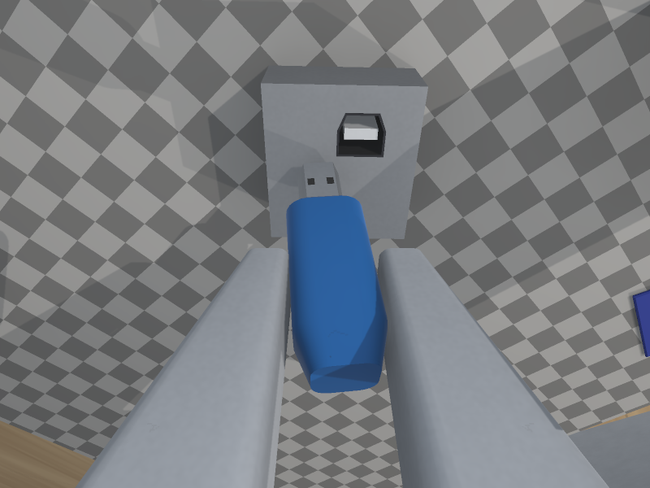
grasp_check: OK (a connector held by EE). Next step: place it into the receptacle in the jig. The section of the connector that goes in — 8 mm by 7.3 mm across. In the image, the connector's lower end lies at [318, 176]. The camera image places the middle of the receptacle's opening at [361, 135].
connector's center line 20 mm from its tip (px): [328, 253]
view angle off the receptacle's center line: 22°
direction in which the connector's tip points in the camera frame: [-0.10, -0.74, 0.66]
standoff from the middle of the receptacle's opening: 1.3 mm
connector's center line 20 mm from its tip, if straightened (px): [316, 233]
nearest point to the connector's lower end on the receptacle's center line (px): [361, 138]
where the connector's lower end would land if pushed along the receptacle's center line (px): [318, 173]

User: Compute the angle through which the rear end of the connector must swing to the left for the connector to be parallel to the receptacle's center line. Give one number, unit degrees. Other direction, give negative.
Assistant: 5

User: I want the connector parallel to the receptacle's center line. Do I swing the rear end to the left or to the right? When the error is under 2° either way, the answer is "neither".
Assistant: left

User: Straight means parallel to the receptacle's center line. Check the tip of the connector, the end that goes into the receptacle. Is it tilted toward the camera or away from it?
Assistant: Toward the camera

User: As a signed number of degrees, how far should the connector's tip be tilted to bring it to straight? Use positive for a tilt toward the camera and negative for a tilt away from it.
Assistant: -13°

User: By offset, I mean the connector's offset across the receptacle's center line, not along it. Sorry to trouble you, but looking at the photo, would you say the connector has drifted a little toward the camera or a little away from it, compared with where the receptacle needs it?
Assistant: away

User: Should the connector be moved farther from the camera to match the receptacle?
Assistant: No

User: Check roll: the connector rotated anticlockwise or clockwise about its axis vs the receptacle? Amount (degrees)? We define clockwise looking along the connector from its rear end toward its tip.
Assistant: 1° anticlockwise
